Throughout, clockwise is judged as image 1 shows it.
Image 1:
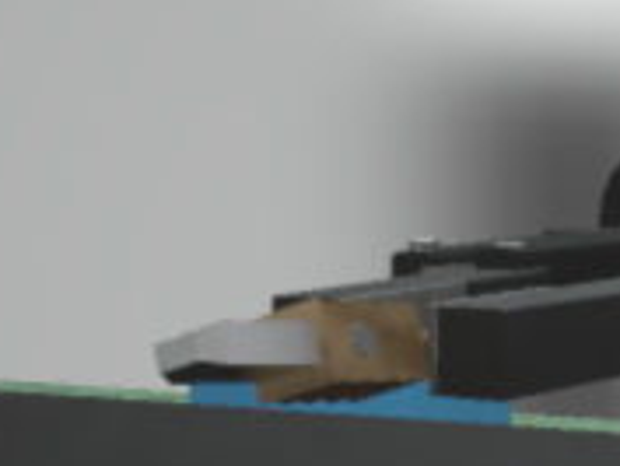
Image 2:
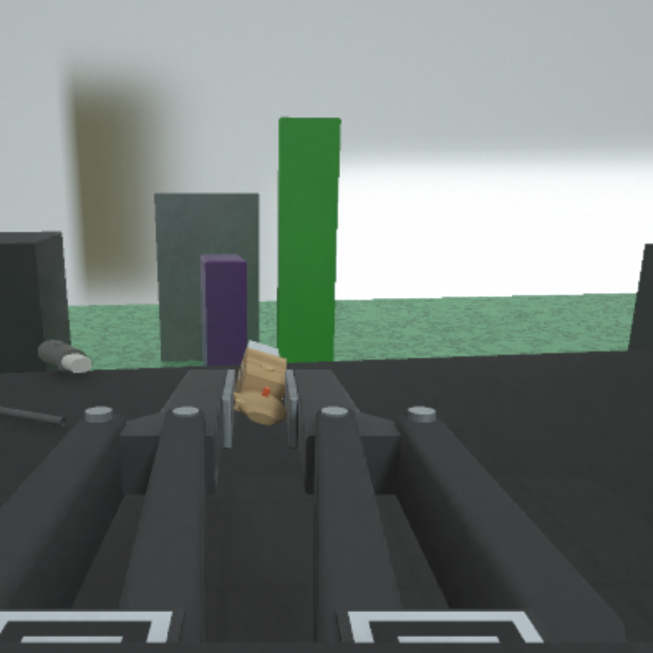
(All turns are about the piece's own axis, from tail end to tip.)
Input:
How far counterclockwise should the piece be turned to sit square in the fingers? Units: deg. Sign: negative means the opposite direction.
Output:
-18
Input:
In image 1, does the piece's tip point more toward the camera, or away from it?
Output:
toward
